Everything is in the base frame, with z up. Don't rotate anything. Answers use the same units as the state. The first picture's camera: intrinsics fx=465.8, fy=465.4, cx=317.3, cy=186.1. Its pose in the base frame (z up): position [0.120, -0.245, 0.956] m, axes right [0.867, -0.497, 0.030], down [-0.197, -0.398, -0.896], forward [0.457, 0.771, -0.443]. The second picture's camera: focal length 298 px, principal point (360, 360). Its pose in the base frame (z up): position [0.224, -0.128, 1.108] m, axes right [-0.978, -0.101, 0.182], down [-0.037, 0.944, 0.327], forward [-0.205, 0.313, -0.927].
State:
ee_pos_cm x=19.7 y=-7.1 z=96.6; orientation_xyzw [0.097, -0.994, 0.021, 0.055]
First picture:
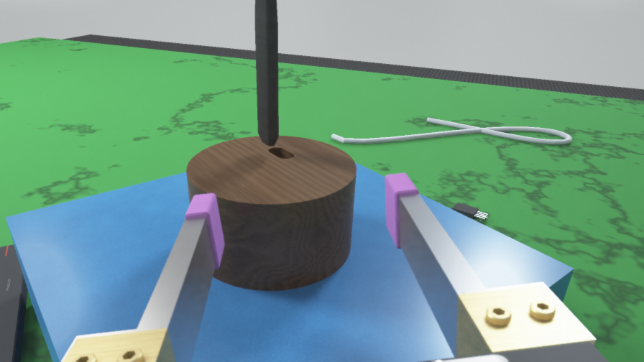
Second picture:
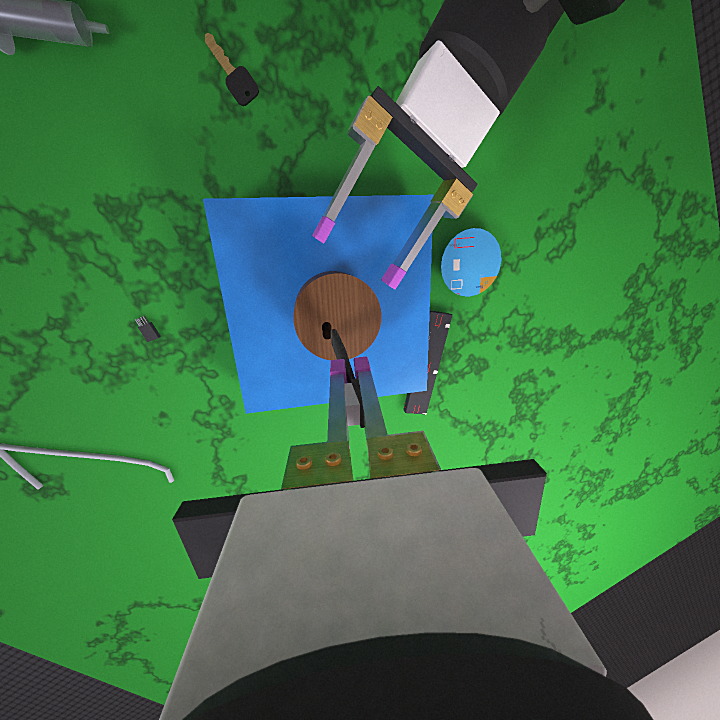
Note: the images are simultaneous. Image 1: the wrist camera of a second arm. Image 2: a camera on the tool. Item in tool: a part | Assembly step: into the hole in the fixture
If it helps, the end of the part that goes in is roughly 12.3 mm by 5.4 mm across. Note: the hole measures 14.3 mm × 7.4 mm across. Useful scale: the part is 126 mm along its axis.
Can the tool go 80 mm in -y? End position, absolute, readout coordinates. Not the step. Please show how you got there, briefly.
Now at x=19.7 y=-7.1 z=96.6
Move by x=0.0 y=-8.0 z=0.0
x: 19.7 + 0.0 = 19.7
y: -7.1 - 8.0 = -15.1
z: 96.6 + 0.0 = 96.6
Answer: x=19.7 y=-15.1 z=96.6

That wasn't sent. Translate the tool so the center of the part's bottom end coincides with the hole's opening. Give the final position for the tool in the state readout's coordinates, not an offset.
x=20.2 y=-7.3 z=96.2
